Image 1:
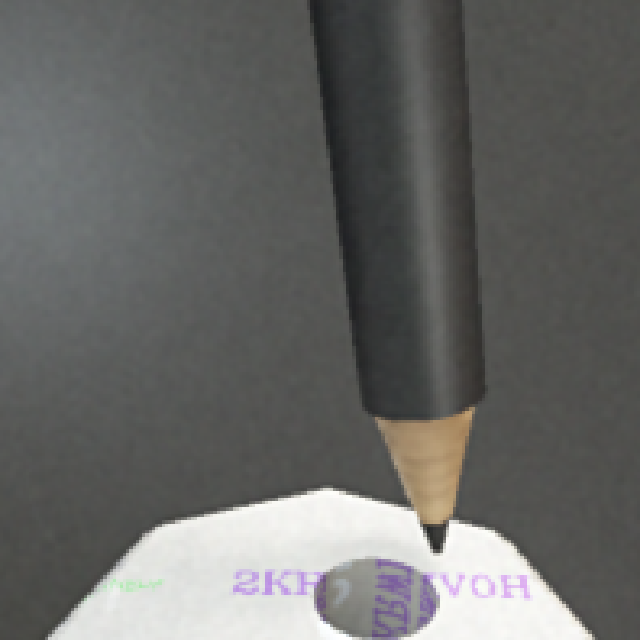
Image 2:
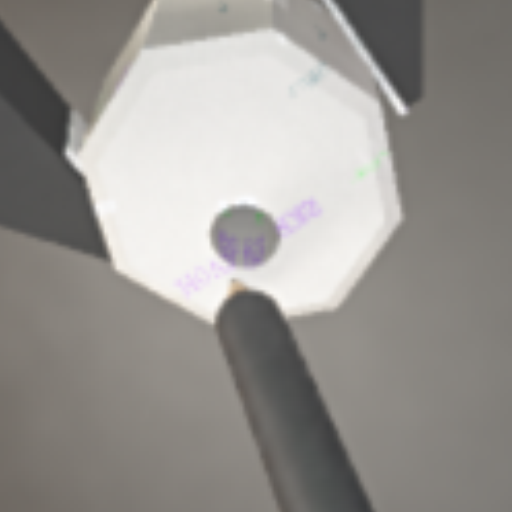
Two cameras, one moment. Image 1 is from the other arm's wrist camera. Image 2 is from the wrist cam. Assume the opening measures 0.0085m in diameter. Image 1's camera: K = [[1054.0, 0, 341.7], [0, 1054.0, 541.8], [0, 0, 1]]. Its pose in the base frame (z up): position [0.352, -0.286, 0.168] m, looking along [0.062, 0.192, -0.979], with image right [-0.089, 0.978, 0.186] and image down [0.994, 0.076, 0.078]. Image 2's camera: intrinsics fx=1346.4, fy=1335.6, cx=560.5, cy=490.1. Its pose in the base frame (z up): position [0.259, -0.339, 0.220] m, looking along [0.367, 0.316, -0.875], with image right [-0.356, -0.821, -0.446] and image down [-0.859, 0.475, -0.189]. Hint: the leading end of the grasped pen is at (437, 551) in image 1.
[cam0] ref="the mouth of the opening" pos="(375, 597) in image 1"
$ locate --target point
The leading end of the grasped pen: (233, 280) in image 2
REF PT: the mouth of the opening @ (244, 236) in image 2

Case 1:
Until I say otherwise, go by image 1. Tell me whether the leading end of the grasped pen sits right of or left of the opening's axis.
Right

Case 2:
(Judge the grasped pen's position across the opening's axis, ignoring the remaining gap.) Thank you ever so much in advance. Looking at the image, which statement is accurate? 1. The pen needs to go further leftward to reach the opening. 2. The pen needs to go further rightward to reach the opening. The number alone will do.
1

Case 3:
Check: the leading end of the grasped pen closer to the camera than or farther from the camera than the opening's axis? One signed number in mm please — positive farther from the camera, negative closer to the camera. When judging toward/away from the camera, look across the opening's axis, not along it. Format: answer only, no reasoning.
4

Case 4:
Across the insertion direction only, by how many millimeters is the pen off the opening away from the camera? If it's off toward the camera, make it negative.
+4 mm

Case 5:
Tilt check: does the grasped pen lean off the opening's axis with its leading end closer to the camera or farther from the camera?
Closer

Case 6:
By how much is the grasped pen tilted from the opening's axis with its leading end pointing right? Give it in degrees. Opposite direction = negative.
9

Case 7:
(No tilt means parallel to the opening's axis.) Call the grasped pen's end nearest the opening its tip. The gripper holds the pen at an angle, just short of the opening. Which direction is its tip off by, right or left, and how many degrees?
Right, 9 degrees
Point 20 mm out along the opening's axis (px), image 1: (391, 324)
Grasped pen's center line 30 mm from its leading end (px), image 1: (393, 86)
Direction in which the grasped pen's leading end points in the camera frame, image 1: [0.13, 0.84, 0.53]
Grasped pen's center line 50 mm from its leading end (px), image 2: (316, 486)
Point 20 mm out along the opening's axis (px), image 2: (241, 304)
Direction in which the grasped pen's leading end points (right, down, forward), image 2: [-0.35, -0.51, 0.79]
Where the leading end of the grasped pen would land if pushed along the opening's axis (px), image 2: (233, 276)
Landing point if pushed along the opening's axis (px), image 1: (436, 565)
